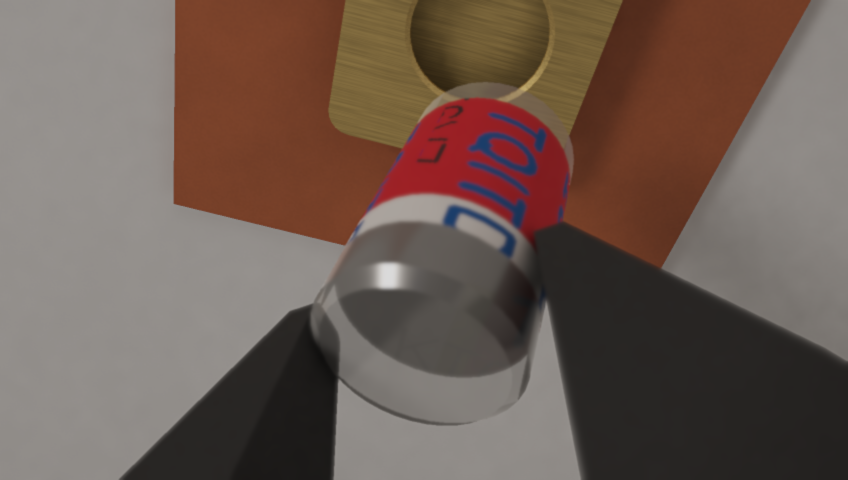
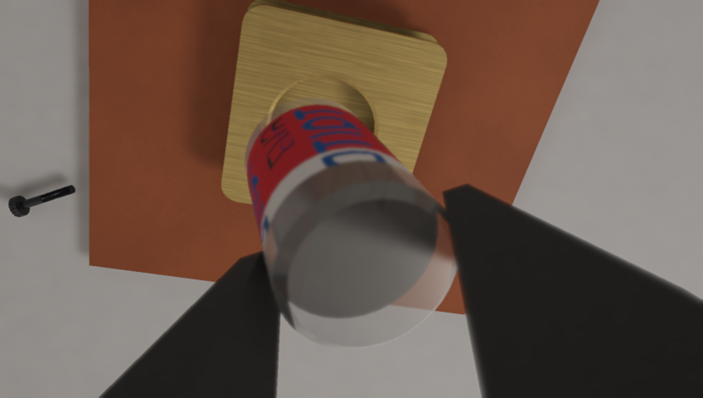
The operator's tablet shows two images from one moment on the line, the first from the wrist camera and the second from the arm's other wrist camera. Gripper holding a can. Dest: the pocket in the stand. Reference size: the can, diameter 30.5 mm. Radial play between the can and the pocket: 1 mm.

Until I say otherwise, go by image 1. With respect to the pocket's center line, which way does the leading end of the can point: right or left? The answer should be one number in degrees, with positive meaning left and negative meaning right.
-11
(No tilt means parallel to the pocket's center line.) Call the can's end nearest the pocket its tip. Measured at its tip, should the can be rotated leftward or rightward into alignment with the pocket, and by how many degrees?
Leftward, 11°
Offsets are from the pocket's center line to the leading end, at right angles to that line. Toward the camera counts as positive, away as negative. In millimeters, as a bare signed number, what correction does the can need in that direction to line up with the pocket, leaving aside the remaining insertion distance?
9
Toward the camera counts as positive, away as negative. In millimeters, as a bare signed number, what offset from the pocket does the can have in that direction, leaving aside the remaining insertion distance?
-9
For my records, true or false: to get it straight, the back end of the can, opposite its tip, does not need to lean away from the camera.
True
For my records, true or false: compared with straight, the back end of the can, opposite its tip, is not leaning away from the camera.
False
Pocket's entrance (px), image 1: (479, 37)
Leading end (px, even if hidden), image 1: (493, 151)
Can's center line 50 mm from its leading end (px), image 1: (419, 343)
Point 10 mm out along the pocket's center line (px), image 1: (477, 51)
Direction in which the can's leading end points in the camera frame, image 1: [0.28, -0.62, 0.74]
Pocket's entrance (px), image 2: (322, 129)
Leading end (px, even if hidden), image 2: (308, 158)
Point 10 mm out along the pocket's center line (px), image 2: (323, 143)
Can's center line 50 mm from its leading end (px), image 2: (366, 265)
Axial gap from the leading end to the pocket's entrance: 39 mm
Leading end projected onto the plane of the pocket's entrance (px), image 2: (307, 101)
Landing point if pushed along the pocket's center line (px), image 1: (495, 76)
